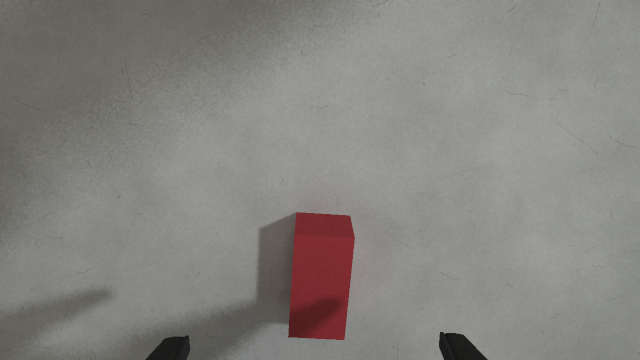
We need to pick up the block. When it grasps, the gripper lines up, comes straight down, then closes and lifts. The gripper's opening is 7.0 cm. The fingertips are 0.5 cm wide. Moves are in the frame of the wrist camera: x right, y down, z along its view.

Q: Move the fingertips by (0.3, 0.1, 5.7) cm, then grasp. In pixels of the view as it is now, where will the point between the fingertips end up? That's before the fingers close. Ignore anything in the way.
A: (323, 295)

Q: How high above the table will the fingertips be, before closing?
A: 1.3 cm

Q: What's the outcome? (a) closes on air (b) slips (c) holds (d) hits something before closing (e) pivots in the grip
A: c
